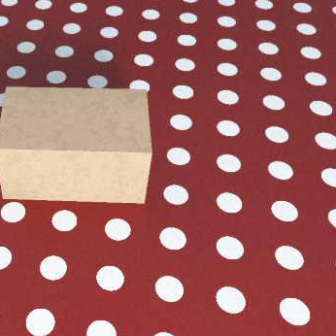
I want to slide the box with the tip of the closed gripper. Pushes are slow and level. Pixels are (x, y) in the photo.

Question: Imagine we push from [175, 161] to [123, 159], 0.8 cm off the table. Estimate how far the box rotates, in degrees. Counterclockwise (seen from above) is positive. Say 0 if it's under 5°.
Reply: 0
